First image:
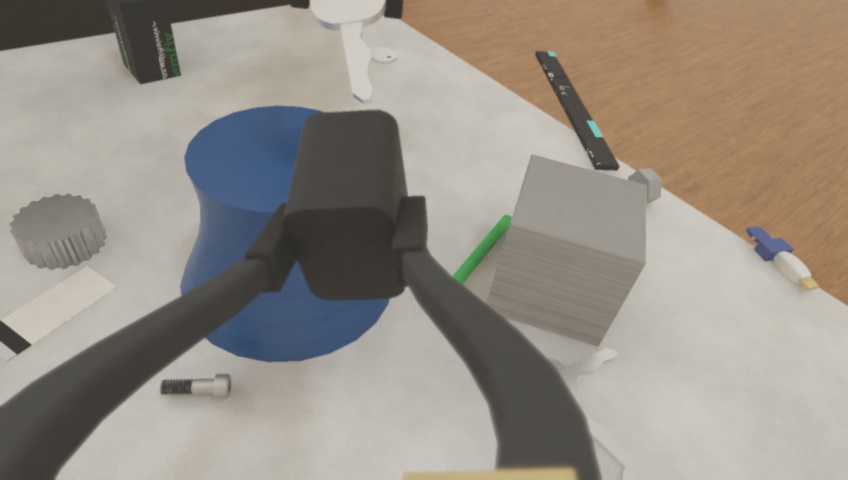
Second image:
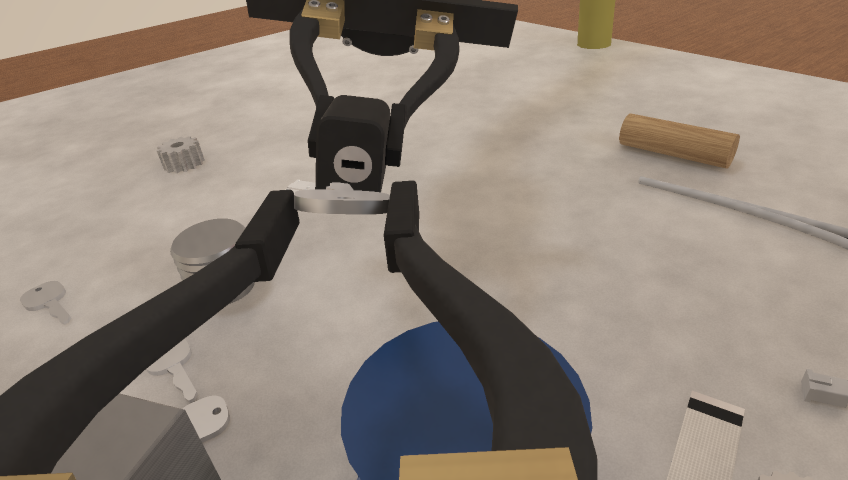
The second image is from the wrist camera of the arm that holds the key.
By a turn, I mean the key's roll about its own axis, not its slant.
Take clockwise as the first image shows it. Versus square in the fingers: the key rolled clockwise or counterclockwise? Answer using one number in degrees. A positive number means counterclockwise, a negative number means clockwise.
+7
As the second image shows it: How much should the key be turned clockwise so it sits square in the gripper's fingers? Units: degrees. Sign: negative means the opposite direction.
-7
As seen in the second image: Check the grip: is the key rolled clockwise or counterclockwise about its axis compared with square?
clockwise
